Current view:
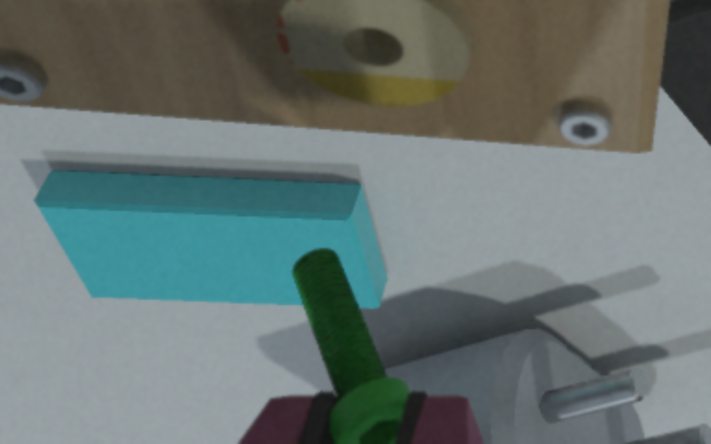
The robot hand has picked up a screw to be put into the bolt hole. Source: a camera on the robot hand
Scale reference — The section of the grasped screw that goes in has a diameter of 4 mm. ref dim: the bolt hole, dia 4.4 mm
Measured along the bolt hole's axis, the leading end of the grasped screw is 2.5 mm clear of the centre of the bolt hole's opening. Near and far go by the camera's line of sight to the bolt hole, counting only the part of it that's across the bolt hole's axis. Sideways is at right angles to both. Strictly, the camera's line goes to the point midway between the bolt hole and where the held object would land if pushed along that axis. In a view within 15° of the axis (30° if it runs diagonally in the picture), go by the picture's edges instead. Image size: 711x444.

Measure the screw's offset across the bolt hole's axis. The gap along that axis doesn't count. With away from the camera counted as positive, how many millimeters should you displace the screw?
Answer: -27.5 mm

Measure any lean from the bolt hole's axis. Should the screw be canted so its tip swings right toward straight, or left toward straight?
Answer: Right

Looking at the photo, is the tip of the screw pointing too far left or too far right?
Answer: It's pointing too far left.

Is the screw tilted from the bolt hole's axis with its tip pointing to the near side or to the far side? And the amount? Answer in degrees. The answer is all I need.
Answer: Far side, 18.9°

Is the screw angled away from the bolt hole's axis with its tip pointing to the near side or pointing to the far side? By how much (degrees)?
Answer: Far side, 18.9°
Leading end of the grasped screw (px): (314, 263)
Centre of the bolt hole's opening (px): (373, 47)
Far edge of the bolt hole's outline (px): (367, 64)
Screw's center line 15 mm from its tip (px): (367, 399)
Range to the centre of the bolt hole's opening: 9.5 cm
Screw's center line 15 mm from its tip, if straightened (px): (254, 436)
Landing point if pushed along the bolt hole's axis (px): (323, 238)
